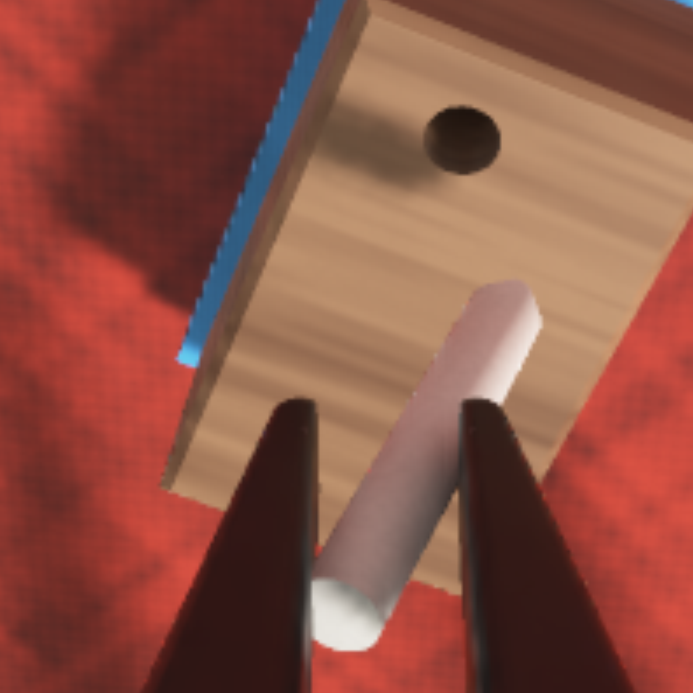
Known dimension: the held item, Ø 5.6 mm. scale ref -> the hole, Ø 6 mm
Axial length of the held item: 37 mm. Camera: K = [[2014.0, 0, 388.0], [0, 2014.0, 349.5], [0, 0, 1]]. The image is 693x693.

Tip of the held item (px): (516, 292)
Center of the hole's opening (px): (462, 140)
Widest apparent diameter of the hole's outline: 78 px
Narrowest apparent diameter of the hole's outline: 68 px
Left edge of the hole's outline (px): (423, 136)
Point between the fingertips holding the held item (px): (388, 448)
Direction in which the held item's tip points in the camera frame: [0.34, -0.54, 0.77]
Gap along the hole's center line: 11 mm
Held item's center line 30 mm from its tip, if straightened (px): (493, 554)
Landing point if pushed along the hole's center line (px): (523, 218)
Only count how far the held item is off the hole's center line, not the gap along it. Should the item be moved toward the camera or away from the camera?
toward the camera
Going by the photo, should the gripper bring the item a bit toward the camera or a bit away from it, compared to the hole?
A bit toward the camera, 6 mm.
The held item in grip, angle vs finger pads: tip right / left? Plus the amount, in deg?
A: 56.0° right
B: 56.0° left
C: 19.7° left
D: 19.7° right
D
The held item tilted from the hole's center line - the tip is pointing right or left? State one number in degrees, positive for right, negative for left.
13.8
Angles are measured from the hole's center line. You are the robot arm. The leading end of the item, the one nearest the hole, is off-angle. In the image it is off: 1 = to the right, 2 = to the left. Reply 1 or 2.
1
